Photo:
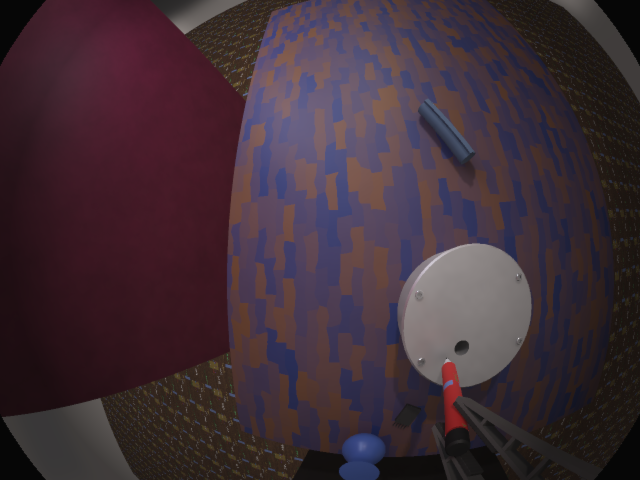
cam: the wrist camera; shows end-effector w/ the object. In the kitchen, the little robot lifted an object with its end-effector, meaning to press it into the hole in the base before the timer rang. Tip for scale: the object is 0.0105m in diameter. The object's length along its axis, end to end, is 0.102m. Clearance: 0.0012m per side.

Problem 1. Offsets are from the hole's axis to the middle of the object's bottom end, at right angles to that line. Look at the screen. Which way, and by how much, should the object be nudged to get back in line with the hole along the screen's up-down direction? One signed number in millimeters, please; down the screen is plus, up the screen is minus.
-7.4 mm
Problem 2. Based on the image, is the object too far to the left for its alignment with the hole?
Yes
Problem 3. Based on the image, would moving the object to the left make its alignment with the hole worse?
Yes
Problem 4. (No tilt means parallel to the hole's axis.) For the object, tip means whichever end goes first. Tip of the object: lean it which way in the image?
Left
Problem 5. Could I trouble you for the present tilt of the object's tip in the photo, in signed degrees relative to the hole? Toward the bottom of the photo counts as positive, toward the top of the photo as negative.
-2°
